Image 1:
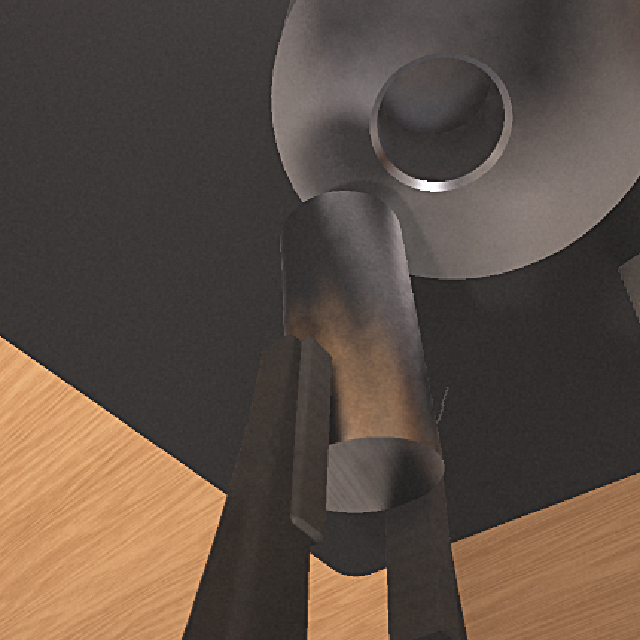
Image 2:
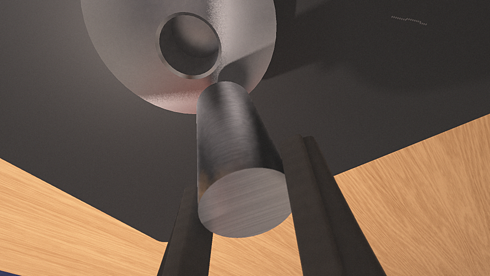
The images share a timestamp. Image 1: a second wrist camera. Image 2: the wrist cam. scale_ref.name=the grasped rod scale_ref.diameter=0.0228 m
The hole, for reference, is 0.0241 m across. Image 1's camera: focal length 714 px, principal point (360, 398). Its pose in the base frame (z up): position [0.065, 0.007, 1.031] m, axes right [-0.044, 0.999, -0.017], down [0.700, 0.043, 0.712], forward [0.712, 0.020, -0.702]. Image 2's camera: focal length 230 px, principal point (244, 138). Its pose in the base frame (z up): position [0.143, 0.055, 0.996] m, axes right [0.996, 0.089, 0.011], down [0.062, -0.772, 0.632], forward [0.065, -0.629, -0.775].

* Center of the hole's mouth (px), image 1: (440, 126)
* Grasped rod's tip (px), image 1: (341, 239)
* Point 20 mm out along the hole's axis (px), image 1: (448, 179)
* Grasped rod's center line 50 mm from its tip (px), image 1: (367, 471)
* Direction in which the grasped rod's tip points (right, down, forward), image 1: [-0.09, -0.82, 0.57]
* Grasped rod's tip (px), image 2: (224, 108)
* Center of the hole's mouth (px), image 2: (188, 48)
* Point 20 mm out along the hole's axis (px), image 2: (178, 68)
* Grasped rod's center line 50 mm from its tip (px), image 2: (248, 203)
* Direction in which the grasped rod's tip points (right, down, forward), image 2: [-0.18, -0.54, 0.82]
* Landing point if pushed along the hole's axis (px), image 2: (226, 91)
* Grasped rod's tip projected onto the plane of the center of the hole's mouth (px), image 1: (343, 198)
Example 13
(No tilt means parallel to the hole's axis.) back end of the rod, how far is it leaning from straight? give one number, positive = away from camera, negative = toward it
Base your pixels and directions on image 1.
+10°
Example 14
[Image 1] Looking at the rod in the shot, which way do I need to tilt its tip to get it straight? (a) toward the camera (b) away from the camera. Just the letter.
b
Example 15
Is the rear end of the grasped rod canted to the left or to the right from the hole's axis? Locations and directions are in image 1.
Right
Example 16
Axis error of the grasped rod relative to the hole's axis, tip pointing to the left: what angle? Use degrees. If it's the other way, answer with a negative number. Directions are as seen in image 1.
6
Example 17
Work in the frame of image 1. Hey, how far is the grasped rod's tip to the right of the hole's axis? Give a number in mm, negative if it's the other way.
-19.2
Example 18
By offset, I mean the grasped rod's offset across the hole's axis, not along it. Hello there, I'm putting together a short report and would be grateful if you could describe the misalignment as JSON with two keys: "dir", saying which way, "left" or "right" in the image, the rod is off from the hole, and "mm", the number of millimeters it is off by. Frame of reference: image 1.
{"dir": "left", "mm": 19.2}
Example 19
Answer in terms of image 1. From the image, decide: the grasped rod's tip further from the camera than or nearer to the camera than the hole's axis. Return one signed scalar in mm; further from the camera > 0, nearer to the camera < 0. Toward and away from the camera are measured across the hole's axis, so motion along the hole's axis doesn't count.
14.2
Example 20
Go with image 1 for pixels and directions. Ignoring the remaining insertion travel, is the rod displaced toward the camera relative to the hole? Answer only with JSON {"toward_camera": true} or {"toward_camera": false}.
{"toward_camera": false}
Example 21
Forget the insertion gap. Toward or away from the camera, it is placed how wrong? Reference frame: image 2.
Too far away from the camera
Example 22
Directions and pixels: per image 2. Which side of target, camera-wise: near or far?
Far.
